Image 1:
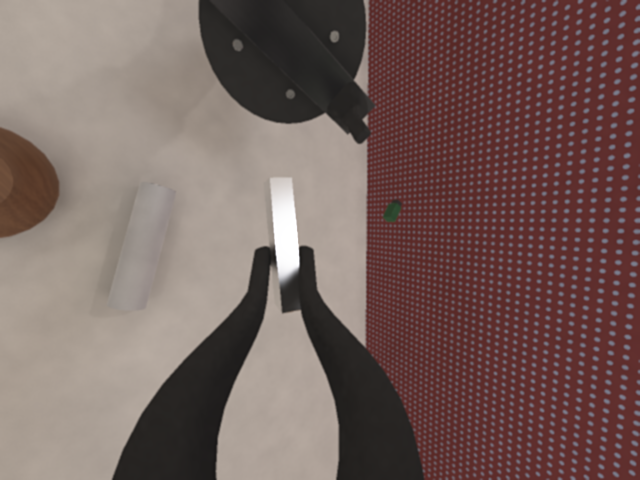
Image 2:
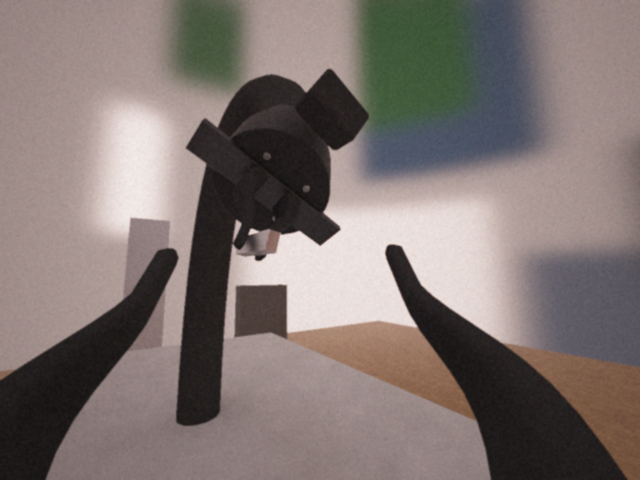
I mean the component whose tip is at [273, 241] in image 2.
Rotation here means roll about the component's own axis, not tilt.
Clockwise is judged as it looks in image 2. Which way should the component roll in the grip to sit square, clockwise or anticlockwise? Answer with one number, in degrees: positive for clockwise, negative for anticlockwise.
17

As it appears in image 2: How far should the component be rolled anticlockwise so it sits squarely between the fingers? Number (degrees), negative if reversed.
-17

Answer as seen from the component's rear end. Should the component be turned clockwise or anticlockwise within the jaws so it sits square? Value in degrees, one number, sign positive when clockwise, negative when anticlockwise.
-17
